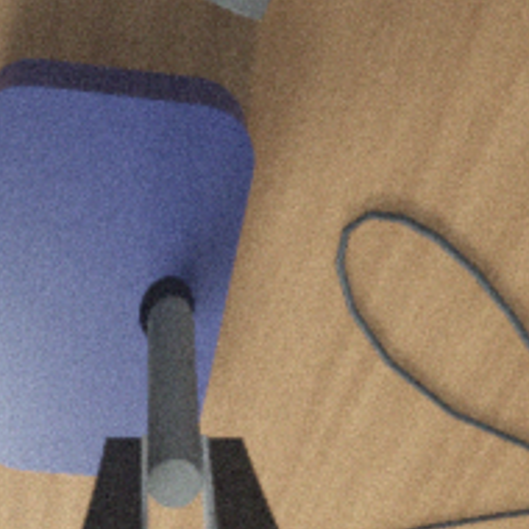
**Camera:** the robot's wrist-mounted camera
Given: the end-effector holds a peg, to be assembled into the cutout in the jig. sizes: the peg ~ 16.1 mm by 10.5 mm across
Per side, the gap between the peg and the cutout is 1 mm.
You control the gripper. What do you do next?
Swing the peg's rear end 8° toward the viewer, pivoting on its tip. Twist it 6° clockwise, as seen from its rear end. Shift the peg 0.8 mm to the left and 1.4 mm toward the viewer. Then slide it straight in.
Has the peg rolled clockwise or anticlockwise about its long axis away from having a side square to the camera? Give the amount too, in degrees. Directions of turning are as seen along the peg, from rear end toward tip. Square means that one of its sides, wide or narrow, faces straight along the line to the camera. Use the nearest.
3° clockwise
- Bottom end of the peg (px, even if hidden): x=170, y=323
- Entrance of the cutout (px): x=166, y=311
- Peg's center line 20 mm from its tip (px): x=172, y=387
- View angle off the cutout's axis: 32°
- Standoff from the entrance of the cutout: 2.9 mm
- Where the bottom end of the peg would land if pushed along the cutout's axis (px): x=170, y=316
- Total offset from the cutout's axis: 1.6 mm
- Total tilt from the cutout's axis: 8°
